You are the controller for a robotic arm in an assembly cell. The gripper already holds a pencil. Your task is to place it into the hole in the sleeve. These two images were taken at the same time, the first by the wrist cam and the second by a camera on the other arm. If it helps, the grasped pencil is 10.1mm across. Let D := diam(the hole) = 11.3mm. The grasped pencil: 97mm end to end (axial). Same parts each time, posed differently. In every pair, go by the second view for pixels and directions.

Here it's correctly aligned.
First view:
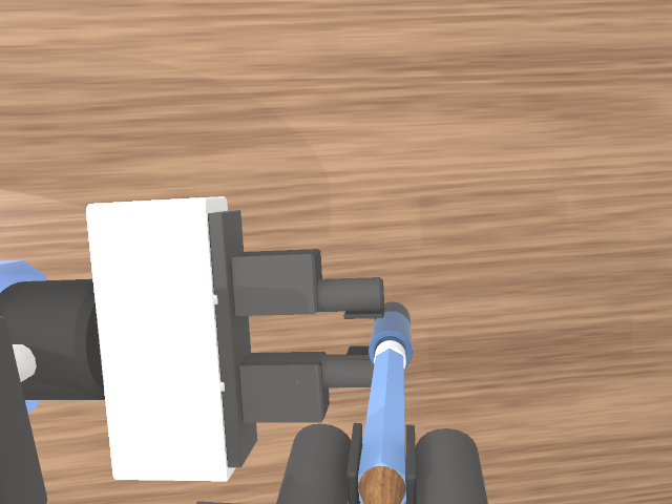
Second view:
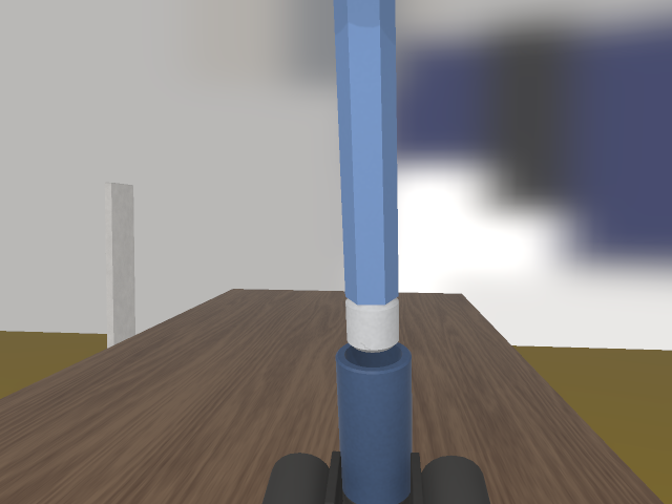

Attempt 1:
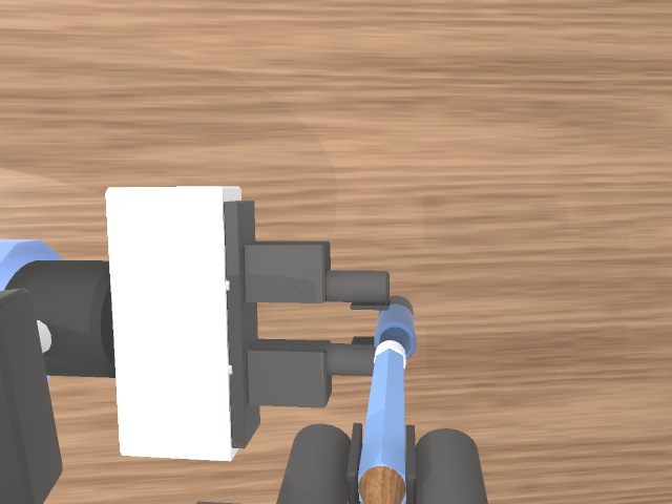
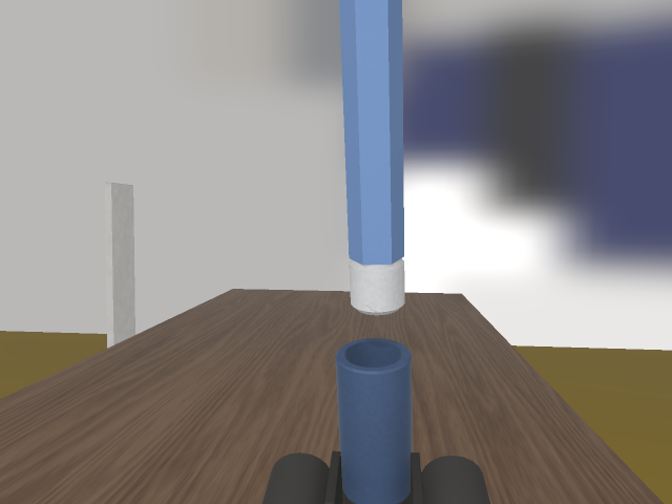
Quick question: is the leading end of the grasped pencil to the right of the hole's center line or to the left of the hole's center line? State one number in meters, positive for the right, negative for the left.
0.001
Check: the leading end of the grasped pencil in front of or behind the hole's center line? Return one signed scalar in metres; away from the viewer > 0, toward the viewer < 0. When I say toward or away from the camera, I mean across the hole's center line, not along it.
-0.001
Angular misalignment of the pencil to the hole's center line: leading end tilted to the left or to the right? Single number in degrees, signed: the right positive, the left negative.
0.0
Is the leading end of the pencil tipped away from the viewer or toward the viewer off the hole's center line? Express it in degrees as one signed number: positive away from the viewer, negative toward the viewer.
0.0
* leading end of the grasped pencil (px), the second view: (377, 306)
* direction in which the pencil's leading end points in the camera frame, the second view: [0.04, 0.96, 0.28]
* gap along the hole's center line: 0.010 m
